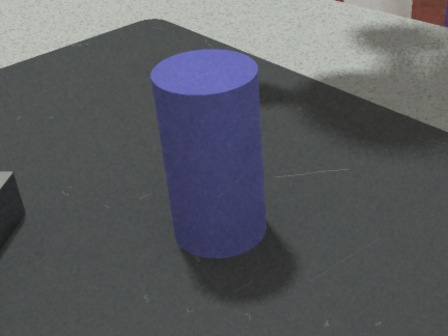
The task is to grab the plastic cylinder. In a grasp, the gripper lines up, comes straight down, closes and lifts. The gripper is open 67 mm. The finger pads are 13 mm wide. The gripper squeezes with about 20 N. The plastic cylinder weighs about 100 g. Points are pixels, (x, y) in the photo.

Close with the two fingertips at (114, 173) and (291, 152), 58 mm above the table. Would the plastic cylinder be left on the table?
Yes
